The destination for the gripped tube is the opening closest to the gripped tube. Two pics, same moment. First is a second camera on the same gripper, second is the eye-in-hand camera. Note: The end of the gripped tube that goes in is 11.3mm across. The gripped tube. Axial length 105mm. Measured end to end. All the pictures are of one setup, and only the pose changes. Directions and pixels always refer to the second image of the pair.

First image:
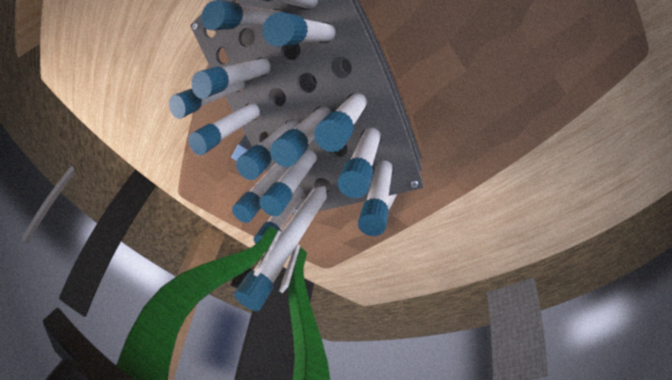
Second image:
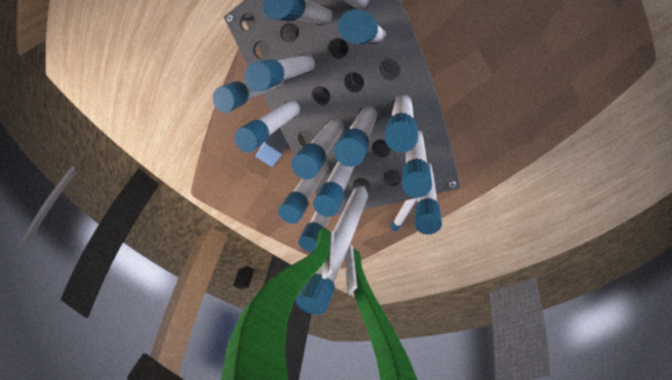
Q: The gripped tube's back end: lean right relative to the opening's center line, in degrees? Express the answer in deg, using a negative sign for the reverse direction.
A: -3
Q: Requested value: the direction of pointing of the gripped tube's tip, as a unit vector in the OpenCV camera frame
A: [0.29, -0.51, 0.81]
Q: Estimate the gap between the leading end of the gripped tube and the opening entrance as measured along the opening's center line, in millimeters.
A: 1.1 mm

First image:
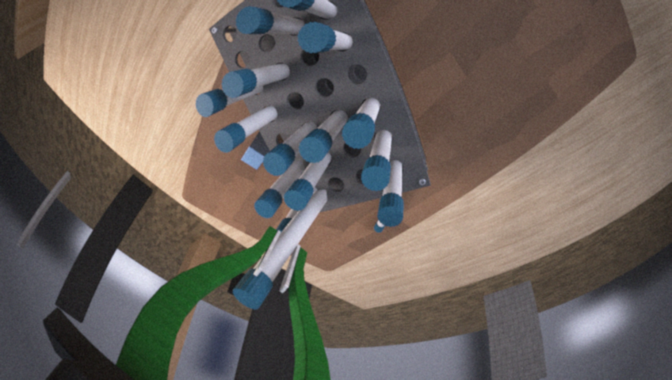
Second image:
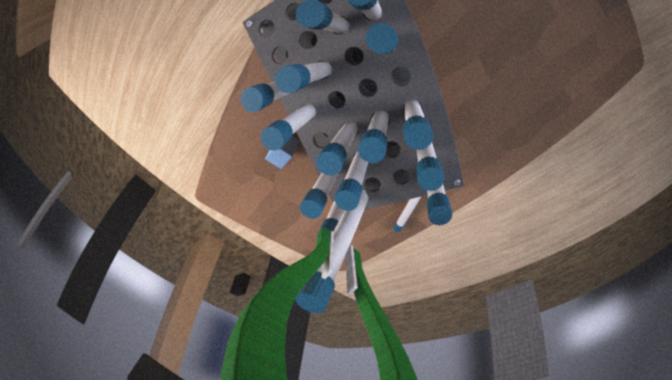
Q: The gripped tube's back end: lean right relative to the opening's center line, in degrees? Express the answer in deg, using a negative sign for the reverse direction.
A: -5
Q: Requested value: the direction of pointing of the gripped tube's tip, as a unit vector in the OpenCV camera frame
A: [0.30, -0.47, 0.83]
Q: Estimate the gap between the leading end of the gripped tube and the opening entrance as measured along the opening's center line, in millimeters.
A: 13.4 mm

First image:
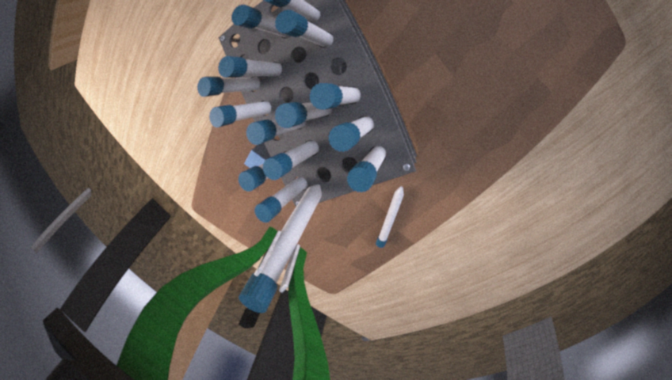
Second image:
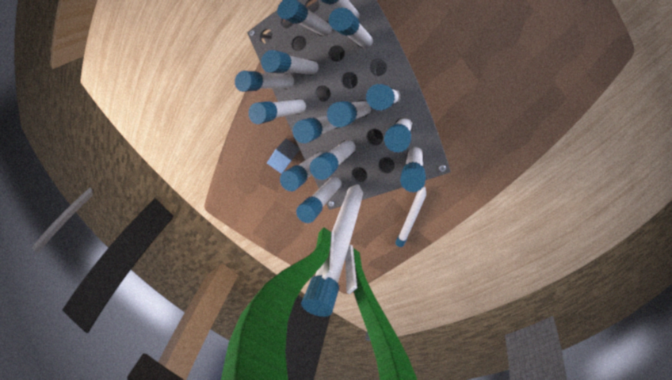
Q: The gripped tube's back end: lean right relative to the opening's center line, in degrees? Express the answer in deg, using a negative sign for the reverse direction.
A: 5
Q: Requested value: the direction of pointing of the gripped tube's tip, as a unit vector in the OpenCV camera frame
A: [0.23, -0.53, 0.82]
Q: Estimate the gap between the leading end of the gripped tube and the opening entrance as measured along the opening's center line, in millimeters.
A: 19.3 mm

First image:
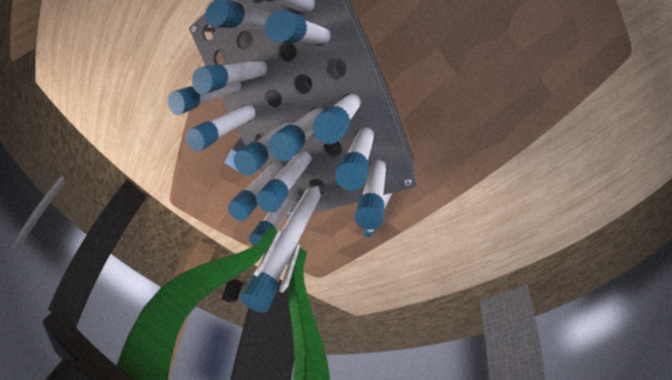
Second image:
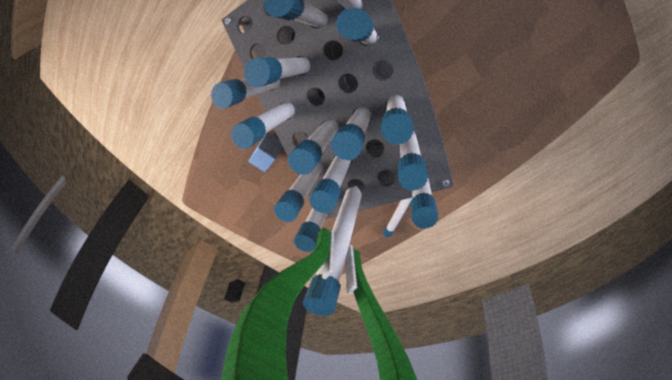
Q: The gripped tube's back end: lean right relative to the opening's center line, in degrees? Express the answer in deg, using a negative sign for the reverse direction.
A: 0
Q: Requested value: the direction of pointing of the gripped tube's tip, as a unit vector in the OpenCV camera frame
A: [0.20, -0.51, 0.83]
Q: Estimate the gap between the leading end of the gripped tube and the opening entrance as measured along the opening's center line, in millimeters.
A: 0.8 mm

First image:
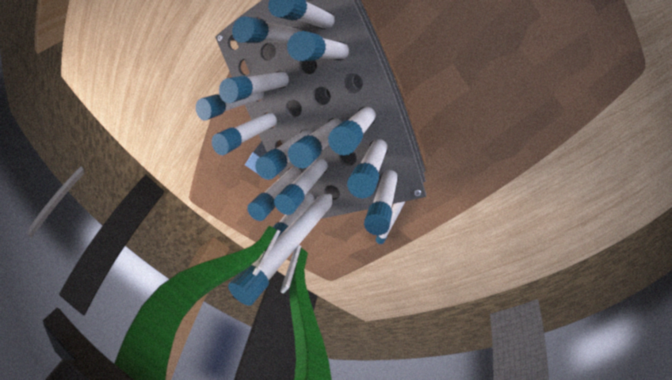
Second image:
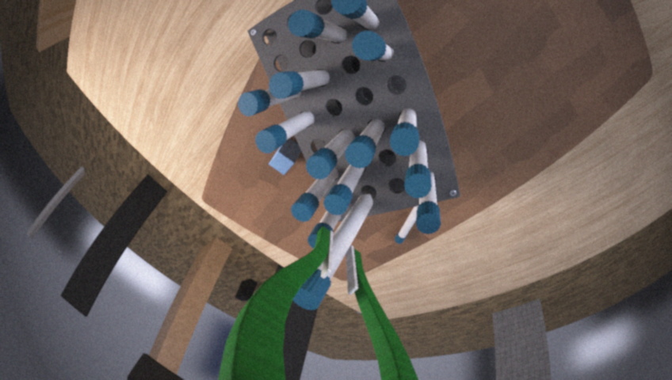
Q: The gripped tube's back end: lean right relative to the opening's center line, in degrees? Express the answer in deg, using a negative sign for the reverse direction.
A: -5
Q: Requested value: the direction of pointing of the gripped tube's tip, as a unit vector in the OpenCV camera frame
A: [0.36, -0.42, 0.83]
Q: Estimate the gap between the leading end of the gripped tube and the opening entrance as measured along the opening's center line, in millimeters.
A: 11.5 mm
